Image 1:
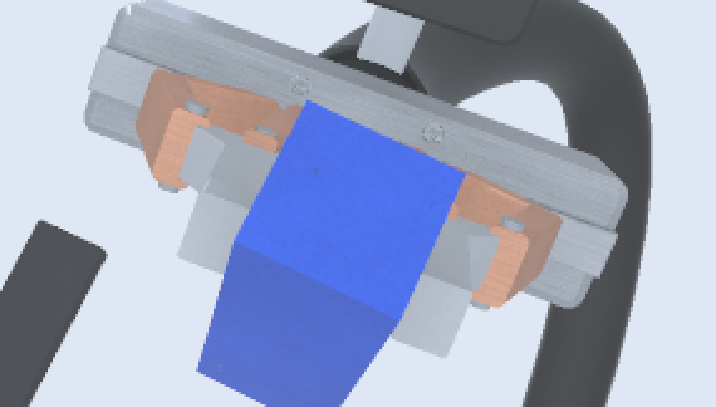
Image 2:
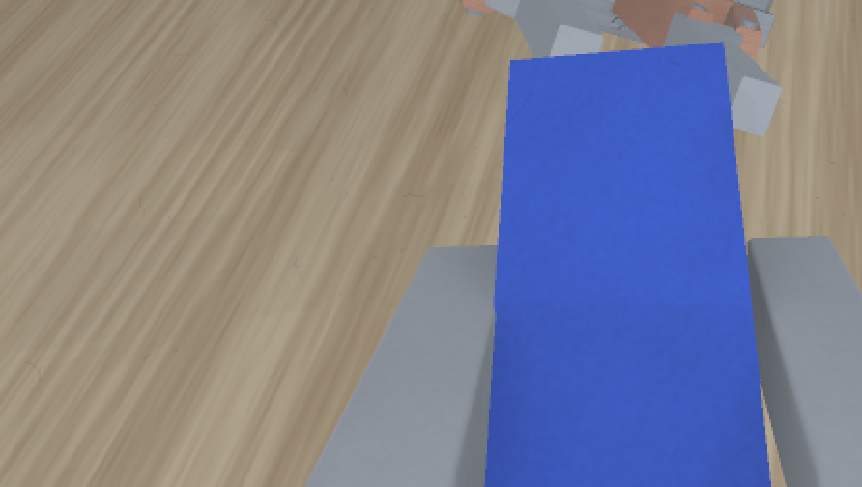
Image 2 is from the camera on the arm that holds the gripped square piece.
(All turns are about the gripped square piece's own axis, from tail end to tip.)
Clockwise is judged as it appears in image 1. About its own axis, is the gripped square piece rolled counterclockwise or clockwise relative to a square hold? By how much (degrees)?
Clockwise, 5.6°
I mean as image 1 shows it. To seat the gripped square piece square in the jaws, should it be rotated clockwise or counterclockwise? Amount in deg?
Counterclockwise, 5.6°
